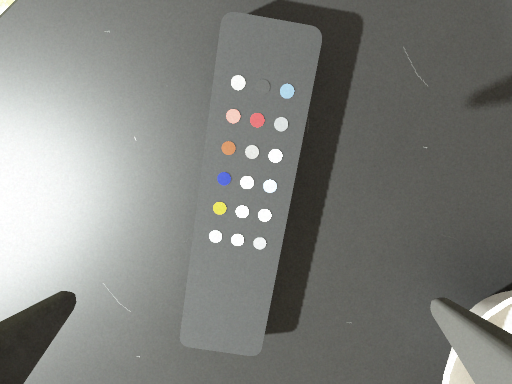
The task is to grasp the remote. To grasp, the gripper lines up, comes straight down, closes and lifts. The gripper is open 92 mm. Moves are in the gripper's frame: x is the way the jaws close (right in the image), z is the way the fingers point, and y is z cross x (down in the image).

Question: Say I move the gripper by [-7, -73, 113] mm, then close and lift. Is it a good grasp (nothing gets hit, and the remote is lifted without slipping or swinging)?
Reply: Yes.

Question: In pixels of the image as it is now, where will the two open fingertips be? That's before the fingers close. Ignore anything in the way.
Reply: [153, 52] and [334, 56]

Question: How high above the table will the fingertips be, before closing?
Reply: 5 mm
